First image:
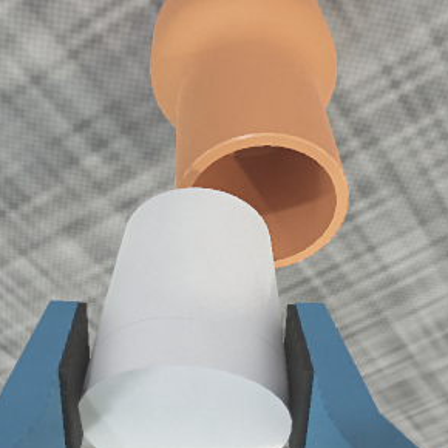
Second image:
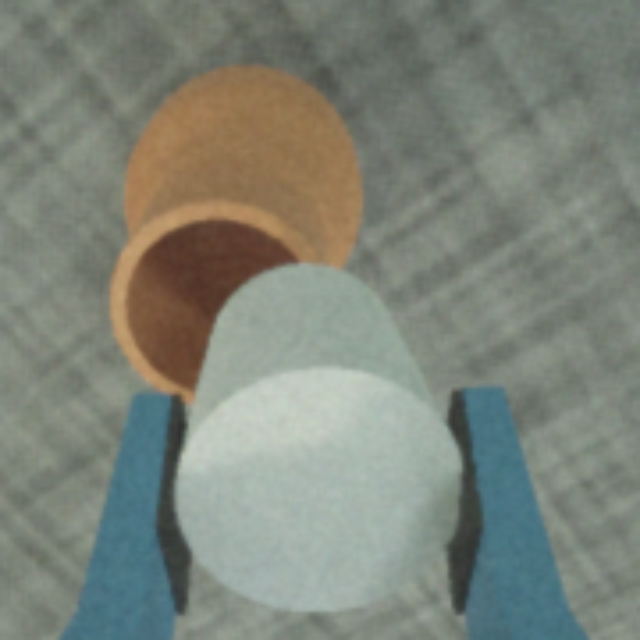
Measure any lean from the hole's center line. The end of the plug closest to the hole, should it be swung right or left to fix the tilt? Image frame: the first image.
It should be swung left.
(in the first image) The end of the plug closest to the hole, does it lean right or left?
It leans right.
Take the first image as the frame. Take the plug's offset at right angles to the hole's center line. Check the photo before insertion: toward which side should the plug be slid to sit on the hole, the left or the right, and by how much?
The right, 12.6 mm
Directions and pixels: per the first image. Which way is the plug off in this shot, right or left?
It's off to the left.
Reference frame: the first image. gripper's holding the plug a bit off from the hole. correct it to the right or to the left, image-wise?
to the right
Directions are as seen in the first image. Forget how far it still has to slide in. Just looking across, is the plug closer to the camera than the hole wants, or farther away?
closer
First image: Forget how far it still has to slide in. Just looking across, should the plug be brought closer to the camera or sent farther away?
farther away
